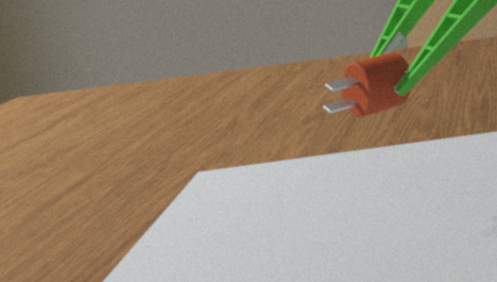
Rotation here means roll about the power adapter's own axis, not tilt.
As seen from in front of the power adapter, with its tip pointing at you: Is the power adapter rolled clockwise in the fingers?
Yes
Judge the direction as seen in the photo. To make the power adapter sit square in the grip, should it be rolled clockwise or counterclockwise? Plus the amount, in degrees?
Counterclockwise, 16°
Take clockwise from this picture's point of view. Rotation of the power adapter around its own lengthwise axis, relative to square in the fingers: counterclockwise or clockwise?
Clockwise
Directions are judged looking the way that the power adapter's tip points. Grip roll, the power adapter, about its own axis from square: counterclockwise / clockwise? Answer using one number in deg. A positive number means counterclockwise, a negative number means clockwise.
16
